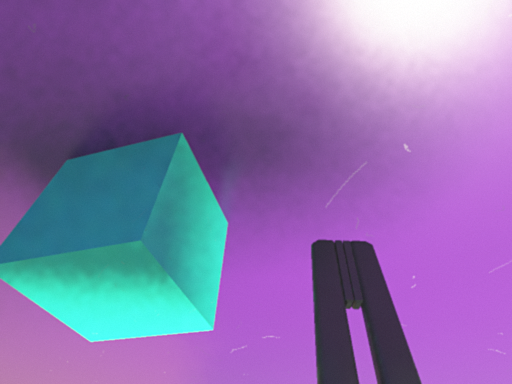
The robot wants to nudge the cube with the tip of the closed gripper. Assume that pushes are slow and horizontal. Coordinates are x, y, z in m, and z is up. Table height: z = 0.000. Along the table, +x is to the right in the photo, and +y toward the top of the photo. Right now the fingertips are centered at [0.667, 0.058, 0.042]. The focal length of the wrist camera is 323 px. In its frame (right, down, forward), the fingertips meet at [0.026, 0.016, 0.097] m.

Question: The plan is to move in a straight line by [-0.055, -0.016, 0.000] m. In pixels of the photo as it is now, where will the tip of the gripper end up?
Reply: [168, 269]

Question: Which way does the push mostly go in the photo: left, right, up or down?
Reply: left

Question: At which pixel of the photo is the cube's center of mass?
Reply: [135, 239]

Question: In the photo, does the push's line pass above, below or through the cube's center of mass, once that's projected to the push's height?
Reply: Through it

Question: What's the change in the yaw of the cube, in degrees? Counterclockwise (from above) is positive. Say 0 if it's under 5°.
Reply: 0

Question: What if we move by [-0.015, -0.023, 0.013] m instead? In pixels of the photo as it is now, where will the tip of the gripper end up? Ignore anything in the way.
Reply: [287, 318]

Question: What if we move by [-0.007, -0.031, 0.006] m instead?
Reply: [309, 313]

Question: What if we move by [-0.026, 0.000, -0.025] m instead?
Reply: [257, 186]
